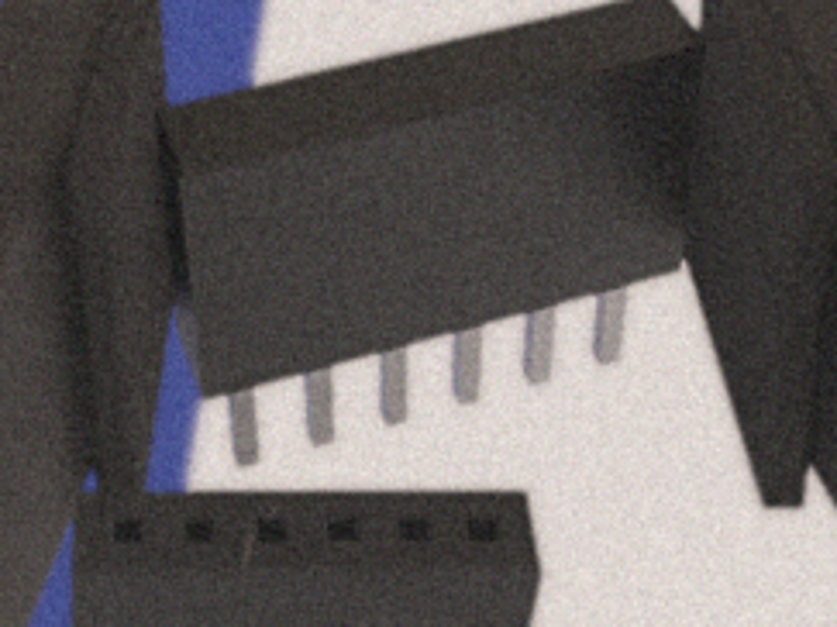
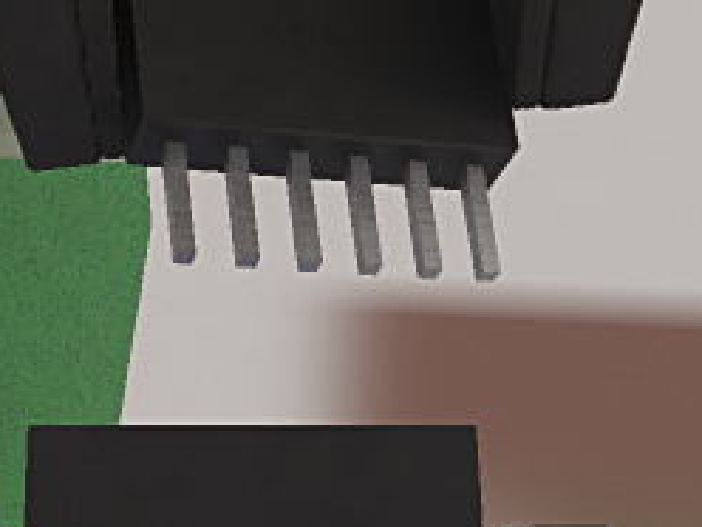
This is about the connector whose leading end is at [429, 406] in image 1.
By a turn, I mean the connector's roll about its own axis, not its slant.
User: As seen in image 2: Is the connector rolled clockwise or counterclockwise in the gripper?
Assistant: clockwise
